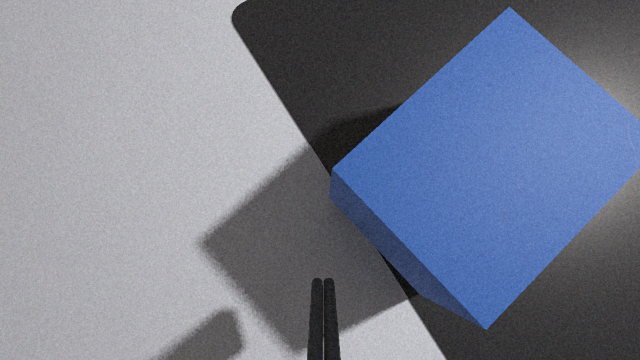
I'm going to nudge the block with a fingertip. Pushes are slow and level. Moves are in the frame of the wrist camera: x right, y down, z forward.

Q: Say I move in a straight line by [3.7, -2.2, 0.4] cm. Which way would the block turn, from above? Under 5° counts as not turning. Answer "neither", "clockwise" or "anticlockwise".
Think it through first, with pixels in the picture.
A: The push goes from [323, 304] to [440, 231].
In the picture, it goes mostly right.
The center of mass is at [456, 176]. Projected to the push's height, it's at [467, 170].
The push's line passes below the center of mass.
Pushing right, below the center of mass, turns it counterclockwise.
Answer: anticlockwise
